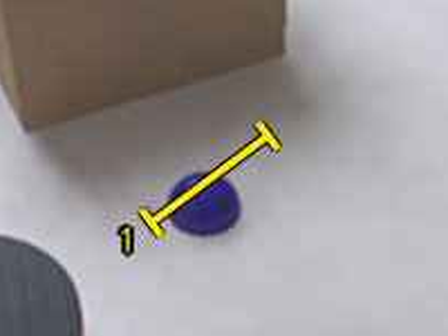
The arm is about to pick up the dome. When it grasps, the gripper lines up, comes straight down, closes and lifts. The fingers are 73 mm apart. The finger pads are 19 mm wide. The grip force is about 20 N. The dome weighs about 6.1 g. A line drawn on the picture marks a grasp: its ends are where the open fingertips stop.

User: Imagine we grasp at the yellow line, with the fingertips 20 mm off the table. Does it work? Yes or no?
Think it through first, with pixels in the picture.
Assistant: Open fingertips: [151, 222] and [267, 135]
Way in: clear.
Between the pads: nothing. They close 3 mm short of it.
Answer: No
